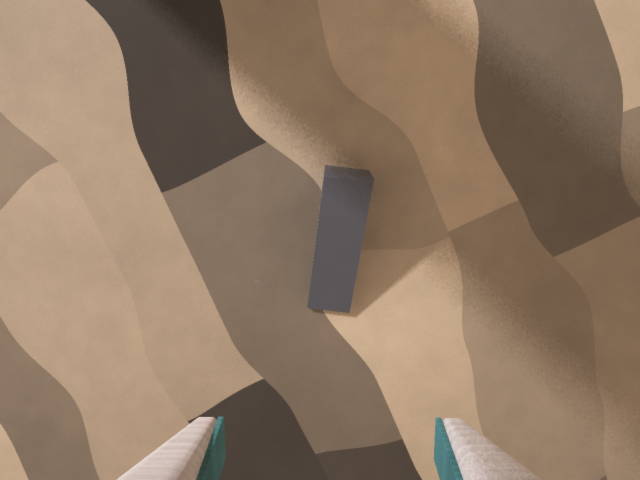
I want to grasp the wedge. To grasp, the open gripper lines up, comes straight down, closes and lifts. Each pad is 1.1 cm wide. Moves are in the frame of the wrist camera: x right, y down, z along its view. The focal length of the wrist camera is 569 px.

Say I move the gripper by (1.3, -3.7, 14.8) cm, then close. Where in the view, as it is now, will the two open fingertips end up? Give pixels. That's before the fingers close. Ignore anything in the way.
(301, 260) and (401, 260)

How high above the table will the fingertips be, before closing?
1.2 cm

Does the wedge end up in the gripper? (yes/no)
yes

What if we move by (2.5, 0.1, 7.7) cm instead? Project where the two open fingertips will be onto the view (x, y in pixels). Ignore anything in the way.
(327, 367) and (461, 367)

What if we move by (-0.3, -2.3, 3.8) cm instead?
(235, 318) and (398, 318)

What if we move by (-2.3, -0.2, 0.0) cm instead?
(128, 429) and (337, 430)

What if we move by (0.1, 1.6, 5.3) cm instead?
(253, 429) and (404, 429)

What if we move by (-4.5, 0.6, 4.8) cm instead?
(110, 405) and (264, 405)

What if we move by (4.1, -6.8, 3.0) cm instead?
(381, 170) and (553, 170)

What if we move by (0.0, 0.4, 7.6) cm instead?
(258, 378) and (393, 378)
